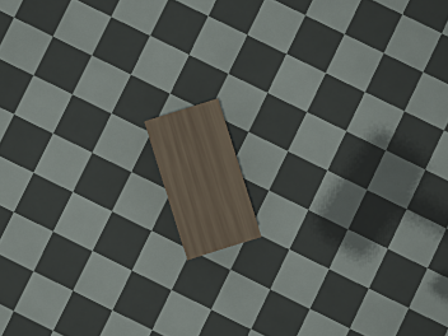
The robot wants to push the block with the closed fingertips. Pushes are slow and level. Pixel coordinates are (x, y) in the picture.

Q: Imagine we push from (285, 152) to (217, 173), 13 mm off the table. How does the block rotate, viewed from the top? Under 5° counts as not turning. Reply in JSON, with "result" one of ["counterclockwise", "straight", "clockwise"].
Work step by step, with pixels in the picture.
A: In the picture, it goes mostly left.
The center of mass is at (201, 178).
The push's line passes through the center of mass.
Pushing left, through the center of mass, slides it with almost no turn.
Answer: {"result": "straight"}
